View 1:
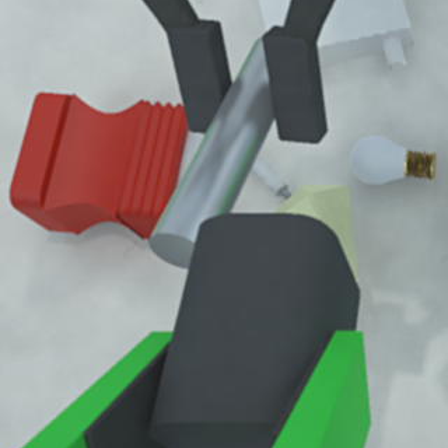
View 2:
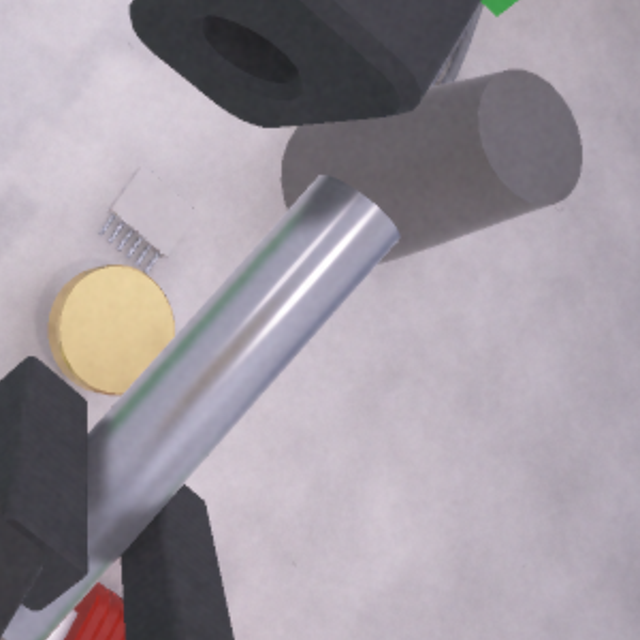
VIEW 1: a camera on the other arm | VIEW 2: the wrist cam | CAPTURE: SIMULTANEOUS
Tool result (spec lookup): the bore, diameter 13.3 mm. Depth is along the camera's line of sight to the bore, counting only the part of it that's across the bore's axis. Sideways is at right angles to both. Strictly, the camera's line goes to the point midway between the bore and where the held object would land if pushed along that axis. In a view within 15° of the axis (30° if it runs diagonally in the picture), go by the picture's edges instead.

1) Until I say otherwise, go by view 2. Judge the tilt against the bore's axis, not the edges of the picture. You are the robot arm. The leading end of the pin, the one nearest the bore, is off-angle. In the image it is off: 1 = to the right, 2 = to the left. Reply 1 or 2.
1
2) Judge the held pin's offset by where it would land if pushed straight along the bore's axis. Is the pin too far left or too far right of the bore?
right
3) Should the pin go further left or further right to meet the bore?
left
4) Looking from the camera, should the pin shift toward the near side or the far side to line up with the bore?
Near side
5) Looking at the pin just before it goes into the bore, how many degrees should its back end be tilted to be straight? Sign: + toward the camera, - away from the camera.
+3.4°
